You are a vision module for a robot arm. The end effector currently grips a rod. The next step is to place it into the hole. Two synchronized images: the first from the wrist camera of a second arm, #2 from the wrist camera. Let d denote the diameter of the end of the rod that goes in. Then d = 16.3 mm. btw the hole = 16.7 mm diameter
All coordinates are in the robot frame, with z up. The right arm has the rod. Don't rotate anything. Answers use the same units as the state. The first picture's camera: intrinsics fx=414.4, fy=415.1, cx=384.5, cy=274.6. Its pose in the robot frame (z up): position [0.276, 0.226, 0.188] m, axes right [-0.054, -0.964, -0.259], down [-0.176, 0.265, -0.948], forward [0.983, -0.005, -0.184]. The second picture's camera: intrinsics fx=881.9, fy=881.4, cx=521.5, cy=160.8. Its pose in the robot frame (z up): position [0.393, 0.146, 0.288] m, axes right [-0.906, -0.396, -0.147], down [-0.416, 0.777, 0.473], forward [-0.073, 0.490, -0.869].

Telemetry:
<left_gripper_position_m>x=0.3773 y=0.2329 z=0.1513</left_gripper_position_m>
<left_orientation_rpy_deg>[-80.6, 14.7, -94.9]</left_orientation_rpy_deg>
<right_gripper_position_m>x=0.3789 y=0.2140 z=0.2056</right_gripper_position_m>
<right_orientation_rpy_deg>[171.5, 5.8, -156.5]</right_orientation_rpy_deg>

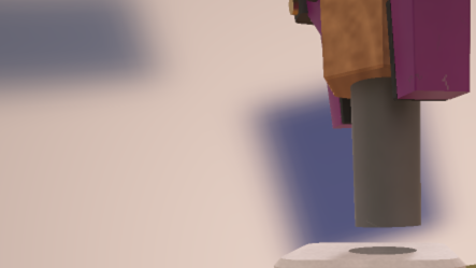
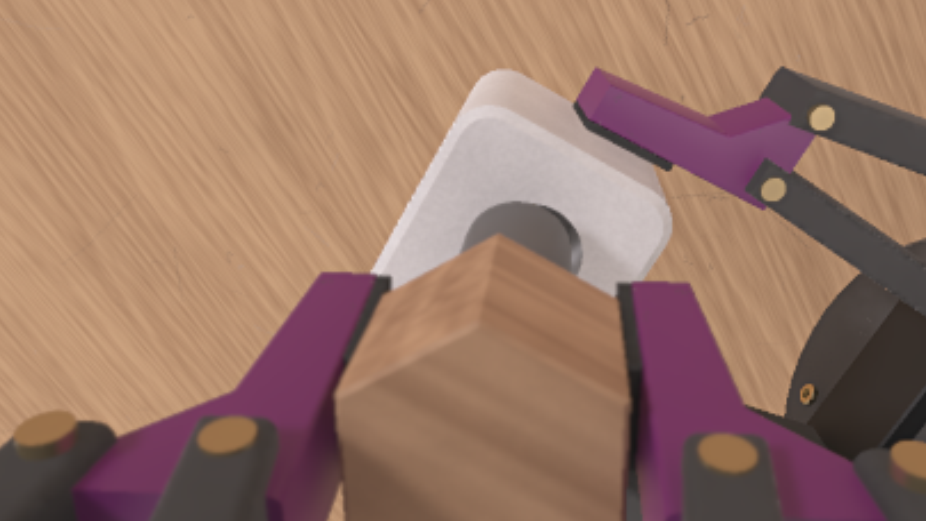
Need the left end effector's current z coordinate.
0.1513
